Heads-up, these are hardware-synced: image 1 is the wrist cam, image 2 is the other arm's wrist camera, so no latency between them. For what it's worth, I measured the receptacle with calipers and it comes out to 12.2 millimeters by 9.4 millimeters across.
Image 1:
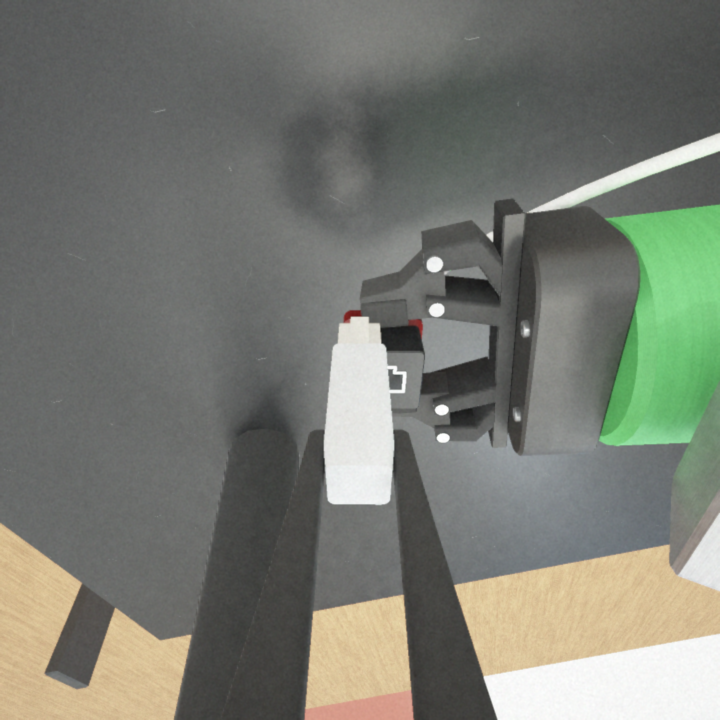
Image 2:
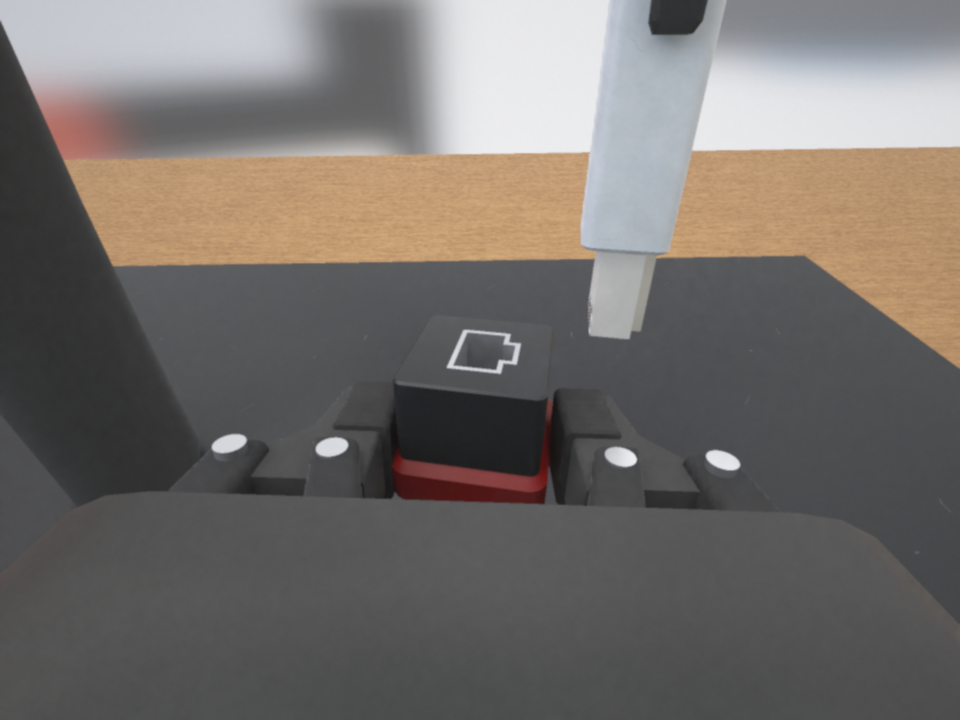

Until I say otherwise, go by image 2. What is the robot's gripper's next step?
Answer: Shift the held plug 21.6 mm to the left and 8.1 mm nearer to the camera. Then guide it straight in.
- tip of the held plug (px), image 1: (359, 332)
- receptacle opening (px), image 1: (384, 382)
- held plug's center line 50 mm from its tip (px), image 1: (358, 468)
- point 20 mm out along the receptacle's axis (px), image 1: (387, 425)
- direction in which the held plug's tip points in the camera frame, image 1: [0.00, -0.61, 0.80]
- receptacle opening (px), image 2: (480, 350)
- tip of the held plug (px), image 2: (606, 323)
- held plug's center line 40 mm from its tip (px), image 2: (652, 60)
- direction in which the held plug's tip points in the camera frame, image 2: [-0.02, 0.86, 0.51]
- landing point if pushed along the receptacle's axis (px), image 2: (604, 339)
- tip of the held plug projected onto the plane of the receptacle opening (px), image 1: (359, 326)
